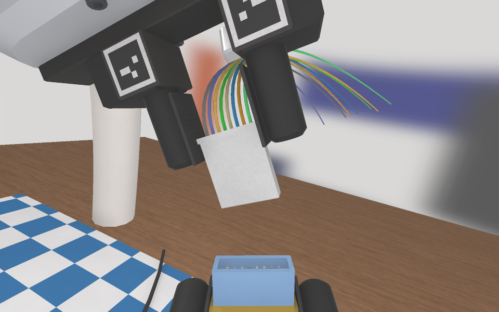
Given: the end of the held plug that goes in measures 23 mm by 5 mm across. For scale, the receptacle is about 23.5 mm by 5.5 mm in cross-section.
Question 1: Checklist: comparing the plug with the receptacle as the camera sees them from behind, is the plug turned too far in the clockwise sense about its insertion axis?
Yes
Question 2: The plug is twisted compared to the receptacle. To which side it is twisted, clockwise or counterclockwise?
Clockwise
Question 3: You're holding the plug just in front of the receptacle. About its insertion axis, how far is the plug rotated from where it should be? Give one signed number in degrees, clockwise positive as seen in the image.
+14.5°
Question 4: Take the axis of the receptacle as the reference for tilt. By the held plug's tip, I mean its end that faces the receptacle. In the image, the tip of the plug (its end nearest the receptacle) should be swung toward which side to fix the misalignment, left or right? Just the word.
left
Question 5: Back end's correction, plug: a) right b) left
a
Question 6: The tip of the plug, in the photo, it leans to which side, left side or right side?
right
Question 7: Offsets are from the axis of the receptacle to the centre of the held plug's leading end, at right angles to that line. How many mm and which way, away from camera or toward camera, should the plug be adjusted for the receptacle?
12 mm toward the camera.
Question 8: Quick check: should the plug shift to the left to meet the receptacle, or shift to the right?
It should shift to the right.
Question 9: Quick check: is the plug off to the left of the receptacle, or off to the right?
It's off to the left.
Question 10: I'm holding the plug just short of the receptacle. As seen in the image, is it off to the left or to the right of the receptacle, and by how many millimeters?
To the left, 1 mm
